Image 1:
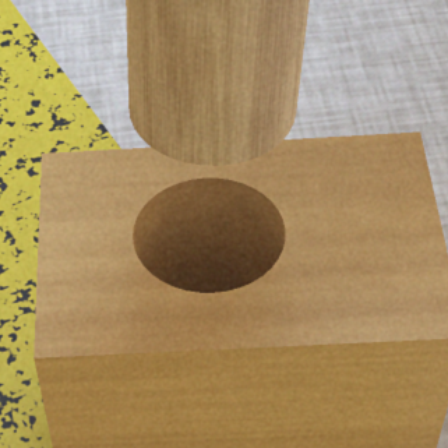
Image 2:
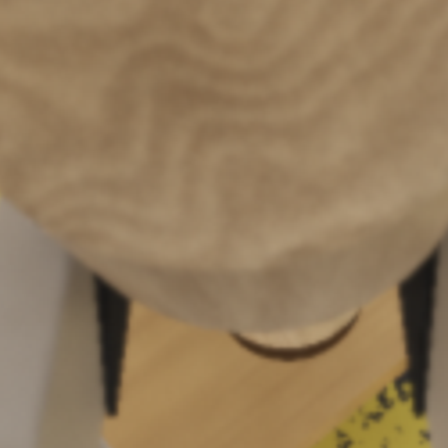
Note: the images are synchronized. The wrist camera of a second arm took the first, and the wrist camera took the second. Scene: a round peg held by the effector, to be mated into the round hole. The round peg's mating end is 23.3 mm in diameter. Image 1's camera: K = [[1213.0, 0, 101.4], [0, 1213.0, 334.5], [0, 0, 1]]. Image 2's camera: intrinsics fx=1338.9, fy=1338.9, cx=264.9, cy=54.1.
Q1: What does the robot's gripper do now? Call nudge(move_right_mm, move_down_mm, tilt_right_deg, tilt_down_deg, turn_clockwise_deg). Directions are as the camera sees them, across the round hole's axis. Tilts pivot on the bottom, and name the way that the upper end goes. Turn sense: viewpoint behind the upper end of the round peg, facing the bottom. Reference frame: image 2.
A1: nudge(0.1, -1.1, 1, -2, 0)
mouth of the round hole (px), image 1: [208, 233]
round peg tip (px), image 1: [212, 106]
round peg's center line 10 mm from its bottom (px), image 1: [214, 49]
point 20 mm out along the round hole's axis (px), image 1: [207, 140]
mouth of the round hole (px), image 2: [287, 282]
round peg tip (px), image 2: [286, 259]
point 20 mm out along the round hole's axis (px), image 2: [287, 259]
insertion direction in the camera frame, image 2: [0.02, 0.32, 0.95]
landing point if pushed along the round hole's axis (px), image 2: [287, 289]
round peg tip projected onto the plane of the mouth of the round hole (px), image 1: [213, 229]
